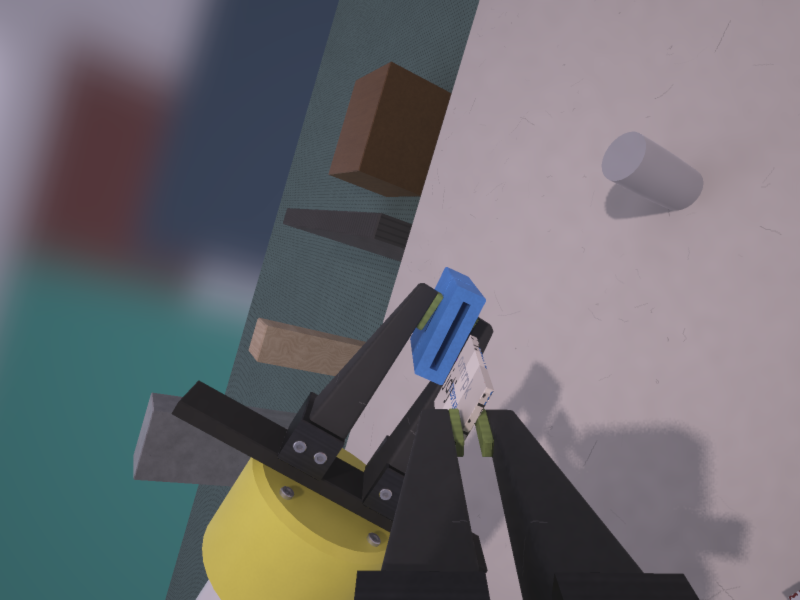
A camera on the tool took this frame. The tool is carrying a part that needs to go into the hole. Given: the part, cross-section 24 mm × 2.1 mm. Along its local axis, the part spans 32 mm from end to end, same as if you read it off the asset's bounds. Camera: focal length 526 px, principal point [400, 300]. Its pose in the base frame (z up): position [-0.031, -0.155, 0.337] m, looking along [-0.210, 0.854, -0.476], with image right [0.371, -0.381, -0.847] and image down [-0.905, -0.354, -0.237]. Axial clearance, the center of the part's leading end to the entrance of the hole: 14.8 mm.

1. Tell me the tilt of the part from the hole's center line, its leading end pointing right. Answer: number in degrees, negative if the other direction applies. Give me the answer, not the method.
+3

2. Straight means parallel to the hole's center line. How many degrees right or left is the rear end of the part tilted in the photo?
3° left.

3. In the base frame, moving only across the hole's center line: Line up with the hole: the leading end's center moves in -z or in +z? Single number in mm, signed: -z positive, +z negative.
-2

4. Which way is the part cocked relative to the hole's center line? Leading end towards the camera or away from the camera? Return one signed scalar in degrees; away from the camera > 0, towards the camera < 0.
-4

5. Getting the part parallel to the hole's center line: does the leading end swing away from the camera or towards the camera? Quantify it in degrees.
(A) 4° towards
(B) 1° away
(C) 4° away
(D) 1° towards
C

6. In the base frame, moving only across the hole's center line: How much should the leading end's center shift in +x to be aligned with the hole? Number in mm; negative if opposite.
+5

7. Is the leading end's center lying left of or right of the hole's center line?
Left

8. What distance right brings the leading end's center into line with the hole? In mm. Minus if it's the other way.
+2

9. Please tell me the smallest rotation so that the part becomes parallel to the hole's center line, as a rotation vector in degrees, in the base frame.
[0, 2, 5]

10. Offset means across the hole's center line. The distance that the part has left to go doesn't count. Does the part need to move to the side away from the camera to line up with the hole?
No

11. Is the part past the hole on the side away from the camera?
Yes

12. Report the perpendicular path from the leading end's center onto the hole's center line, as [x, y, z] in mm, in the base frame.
[5.2, 0.8, 1.9]

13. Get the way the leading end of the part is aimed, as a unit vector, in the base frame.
[0.09, 0.92, -0.38]

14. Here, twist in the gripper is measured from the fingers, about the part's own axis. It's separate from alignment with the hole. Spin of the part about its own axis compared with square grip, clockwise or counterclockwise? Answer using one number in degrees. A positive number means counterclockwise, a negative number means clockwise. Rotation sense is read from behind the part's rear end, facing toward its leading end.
-25

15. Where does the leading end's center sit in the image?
[454, 370]

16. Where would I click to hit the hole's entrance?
[449, 336]

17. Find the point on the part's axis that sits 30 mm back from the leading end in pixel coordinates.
[465, 425]

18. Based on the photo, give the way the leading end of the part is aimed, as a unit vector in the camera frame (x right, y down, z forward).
[0.01, -0.32, 0.95]

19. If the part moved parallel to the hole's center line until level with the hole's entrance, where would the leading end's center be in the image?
[449, 353]

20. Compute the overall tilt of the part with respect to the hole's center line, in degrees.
5°
